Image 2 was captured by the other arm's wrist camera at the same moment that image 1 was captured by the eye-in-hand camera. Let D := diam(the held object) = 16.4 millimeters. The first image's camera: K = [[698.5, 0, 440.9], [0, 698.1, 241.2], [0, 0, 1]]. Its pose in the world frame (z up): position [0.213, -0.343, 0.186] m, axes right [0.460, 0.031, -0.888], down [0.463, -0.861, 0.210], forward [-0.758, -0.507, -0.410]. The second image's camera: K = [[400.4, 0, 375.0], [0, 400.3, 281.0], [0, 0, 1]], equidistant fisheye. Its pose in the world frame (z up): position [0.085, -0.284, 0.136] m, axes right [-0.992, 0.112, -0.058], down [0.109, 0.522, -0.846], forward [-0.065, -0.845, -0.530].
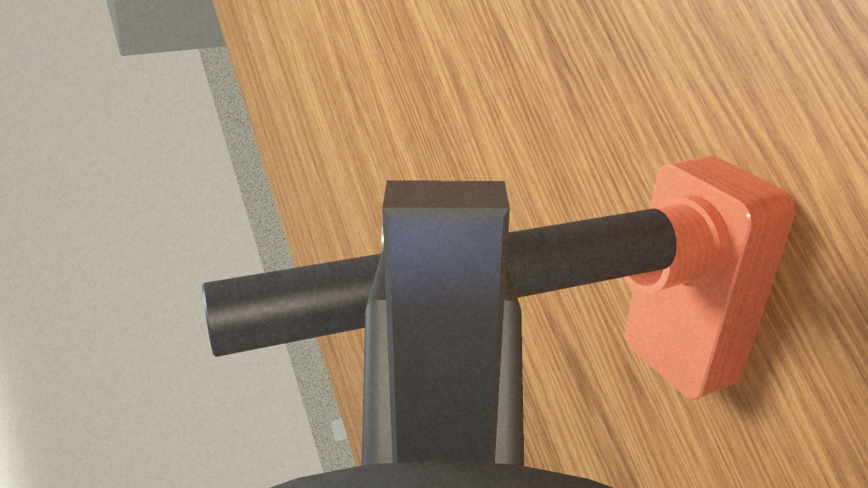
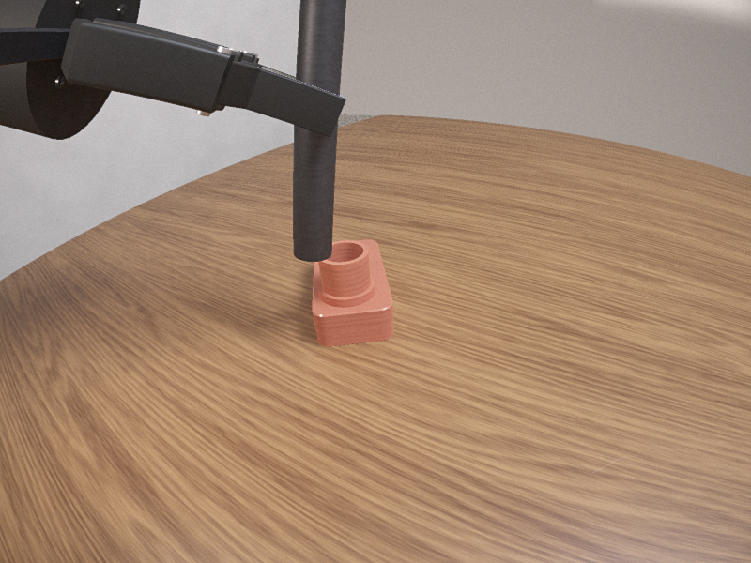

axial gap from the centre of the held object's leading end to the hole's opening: 8.3 mm
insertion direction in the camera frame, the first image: [0.89, -0.21, 0.41]
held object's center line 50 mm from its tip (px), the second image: (315, 134)
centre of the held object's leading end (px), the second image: (312, 252)
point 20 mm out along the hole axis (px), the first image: (585, 269)
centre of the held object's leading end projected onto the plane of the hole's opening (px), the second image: (315, 269)
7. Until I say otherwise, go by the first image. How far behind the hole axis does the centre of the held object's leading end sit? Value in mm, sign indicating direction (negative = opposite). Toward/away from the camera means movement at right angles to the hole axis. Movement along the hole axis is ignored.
-18.6
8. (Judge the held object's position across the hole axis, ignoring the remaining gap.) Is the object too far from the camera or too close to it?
Too close to the camera, by 18.6 mm.
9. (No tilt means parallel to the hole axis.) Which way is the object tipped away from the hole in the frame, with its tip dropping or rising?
dropping
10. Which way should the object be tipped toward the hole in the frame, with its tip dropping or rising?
rising
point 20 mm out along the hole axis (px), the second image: (338, 211)
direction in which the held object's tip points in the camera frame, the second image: [-0.08, 0.86, 0.50]
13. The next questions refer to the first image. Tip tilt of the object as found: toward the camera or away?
As found, the tip is tilted 6.9° toward the camera.
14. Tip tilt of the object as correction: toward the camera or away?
As correction, the tip should be tilted 6.9° away from the camera.
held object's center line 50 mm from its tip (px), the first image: (482, 270)
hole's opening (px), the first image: (640, 254)
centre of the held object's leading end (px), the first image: (657, 238)
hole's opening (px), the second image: (342, 251)
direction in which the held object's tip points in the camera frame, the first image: [0.94, -0.16, 0.29]
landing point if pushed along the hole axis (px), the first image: (680, 232)
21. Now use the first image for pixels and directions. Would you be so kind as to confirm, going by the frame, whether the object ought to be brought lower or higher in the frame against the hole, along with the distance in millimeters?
Lower, 2.8 mm
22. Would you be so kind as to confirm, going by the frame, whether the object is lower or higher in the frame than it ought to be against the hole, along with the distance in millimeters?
Higher, 2.8 mm
